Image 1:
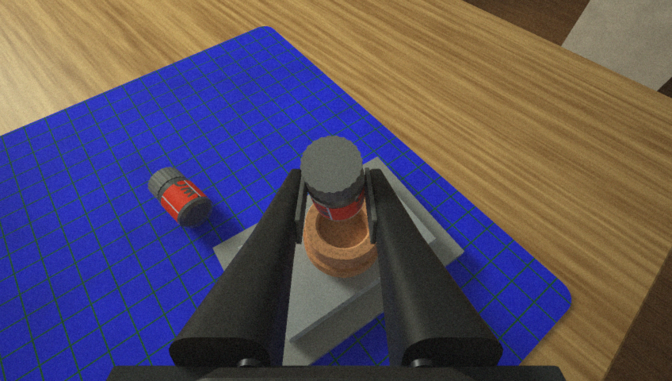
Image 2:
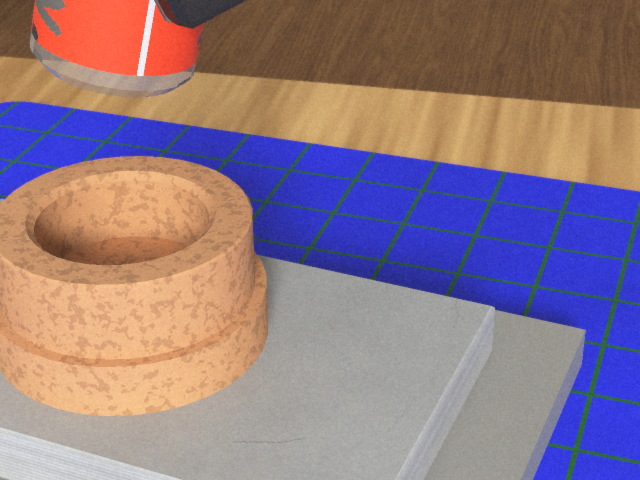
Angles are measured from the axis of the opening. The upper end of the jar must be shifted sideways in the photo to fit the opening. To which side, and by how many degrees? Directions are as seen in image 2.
Left, 13°

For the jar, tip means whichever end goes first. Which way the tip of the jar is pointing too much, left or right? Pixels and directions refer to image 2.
It points too much to the left.

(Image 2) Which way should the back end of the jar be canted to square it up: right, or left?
It should be canted left.

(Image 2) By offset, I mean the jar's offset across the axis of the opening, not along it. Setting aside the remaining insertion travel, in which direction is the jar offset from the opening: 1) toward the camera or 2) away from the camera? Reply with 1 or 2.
1

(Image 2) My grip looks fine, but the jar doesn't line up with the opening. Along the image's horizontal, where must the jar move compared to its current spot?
To the left of it.
